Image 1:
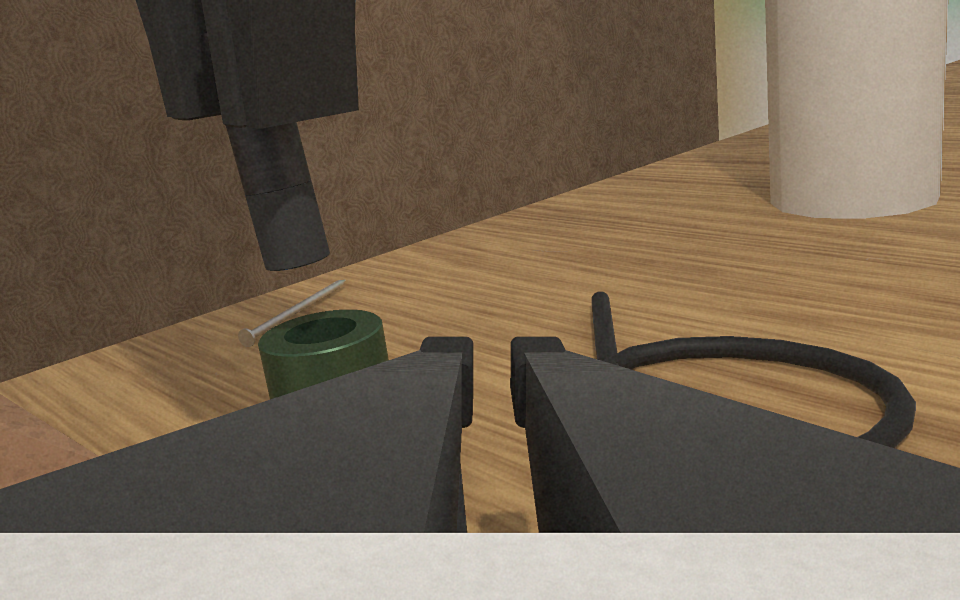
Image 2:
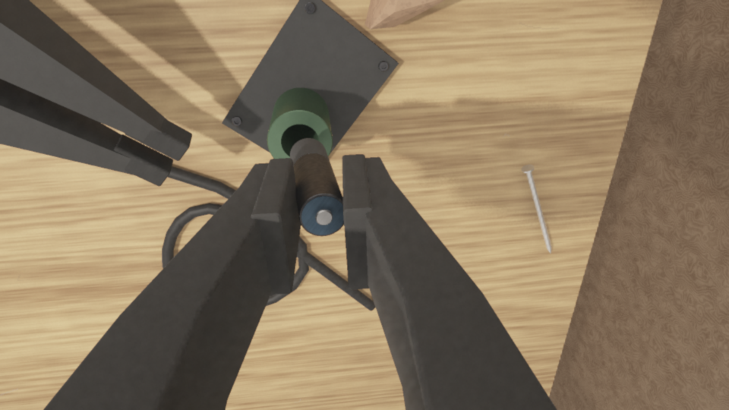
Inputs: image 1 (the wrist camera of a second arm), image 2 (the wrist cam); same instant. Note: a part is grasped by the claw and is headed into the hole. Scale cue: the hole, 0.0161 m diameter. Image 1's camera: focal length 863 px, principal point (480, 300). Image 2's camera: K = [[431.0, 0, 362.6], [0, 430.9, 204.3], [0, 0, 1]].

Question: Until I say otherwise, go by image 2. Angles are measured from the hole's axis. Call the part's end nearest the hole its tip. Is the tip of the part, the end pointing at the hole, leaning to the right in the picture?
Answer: No

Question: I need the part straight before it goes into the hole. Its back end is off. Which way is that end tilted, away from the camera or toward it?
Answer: Toward the camera.

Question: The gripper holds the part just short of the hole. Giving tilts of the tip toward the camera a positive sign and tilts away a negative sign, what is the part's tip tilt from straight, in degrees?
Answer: -2°

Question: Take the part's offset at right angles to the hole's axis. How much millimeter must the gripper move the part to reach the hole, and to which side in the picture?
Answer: 3.4 mm to the left

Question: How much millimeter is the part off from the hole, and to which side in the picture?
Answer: 3.4 mm to the right
